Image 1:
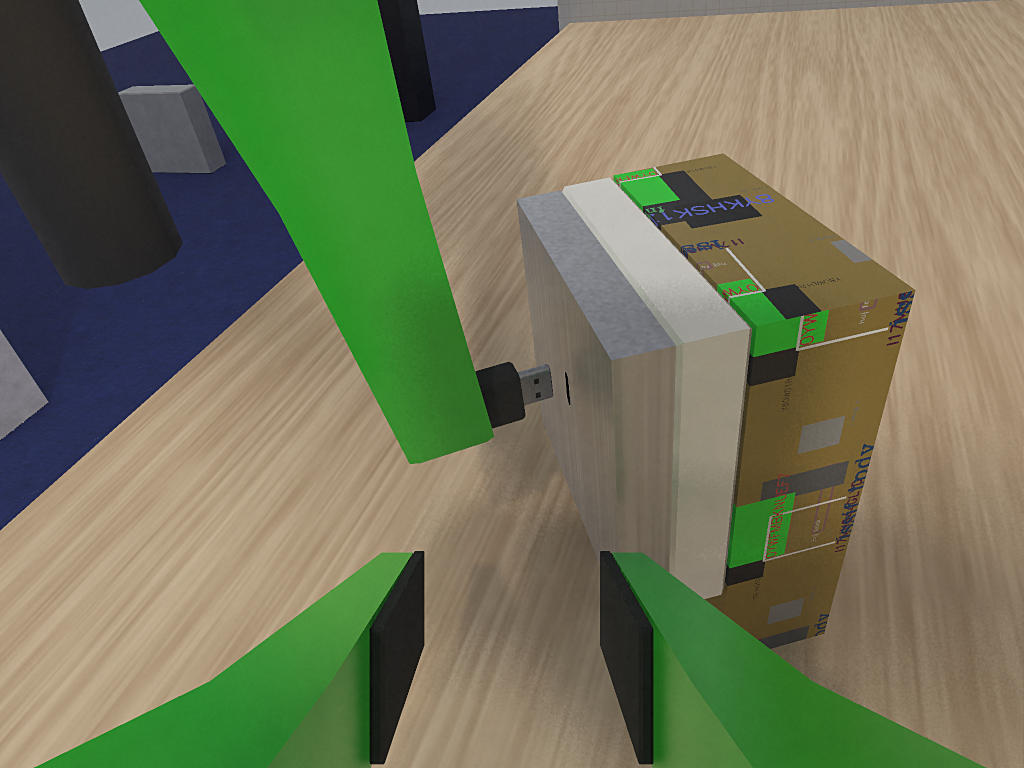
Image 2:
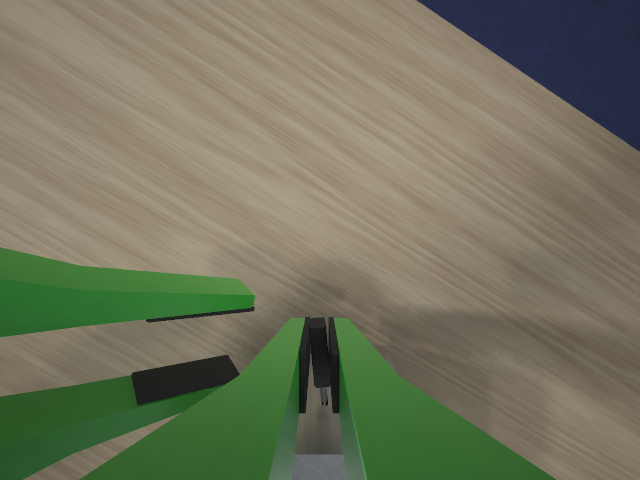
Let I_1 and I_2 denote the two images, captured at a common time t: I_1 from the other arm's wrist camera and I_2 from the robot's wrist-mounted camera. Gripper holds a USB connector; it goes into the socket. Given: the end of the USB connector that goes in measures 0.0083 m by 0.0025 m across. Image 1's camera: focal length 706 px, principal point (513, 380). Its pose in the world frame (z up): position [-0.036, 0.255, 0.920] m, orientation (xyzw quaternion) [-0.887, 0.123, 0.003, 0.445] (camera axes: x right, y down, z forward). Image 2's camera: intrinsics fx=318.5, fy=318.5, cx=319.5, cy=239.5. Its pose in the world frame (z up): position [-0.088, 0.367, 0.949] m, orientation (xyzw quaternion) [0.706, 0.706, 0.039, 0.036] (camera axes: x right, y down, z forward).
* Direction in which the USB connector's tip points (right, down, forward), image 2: [0.09, 0.99, 0.09]
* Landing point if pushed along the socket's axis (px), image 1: (567, 376)
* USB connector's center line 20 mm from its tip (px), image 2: (319, 347)

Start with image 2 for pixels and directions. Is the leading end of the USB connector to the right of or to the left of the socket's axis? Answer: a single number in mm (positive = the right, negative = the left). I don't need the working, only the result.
-0.2
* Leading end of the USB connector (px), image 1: (550, 380)
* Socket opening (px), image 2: (324, 399)

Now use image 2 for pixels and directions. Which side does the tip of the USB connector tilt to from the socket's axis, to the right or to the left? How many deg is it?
5° right

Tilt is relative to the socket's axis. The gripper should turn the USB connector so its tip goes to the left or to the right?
So the tip goes to the left.

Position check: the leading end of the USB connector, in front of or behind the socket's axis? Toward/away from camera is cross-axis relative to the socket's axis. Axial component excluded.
In front

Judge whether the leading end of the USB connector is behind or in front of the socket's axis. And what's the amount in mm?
3.5 mm in front

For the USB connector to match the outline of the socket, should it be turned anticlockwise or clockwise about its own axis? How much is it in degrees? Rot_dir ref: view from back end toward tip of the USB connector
0°
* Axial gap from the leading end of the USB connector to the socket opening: 3.6 mm
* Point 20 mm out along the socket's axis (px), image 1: (475, 410)
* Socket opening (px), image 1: (567, 388)
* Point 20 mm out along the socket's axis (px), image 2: (324, 352)
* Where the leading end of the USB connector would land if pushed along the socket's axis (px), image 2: (324, 405)
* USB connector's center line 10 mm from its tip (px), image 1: (504, 394)
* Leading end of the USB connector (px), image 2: (324, 396)

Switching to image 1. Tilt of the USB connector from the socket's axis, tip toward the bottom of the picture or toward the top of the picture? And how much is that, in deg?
4° up

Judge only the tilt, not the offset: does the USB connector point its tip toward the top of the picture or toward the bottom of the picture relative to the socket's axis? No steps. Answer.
Up
